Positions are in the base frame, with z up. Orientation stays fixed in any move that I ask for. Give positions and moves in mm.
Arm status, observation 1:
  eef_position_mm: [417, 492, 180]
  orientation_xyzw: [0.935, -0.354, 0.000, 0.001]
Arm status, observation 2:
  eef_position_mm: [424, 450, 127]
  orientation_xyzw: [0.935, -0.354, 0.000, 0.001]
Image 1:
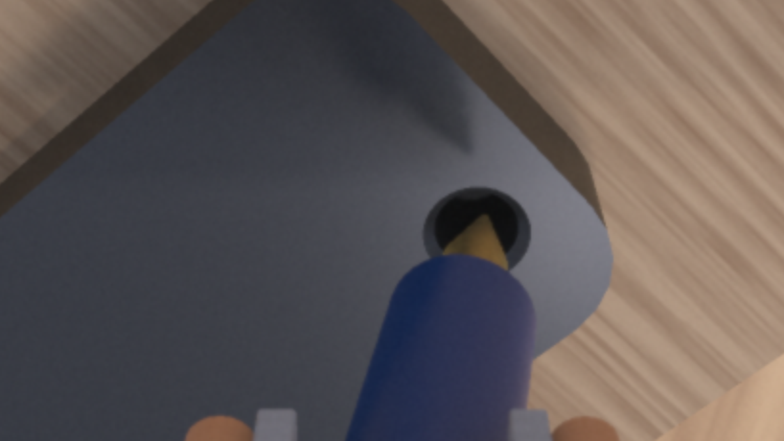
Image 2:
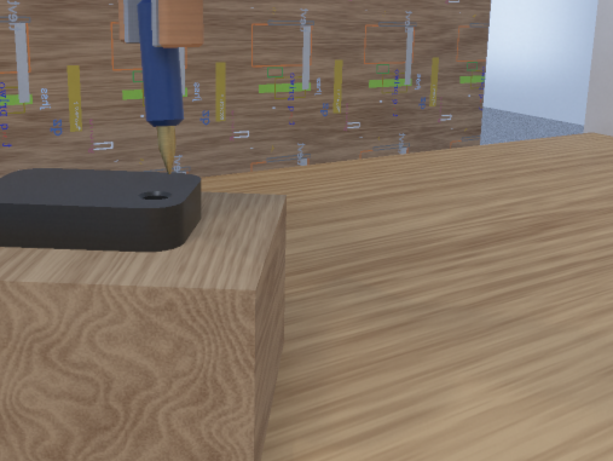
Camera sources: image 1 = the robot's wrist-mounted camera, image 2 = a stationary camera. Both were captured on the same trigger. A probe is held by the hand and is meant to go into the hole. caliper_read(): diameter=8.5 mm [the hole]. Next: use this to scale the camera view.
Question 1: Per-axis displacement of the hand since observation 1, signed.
[7, -42, -53]
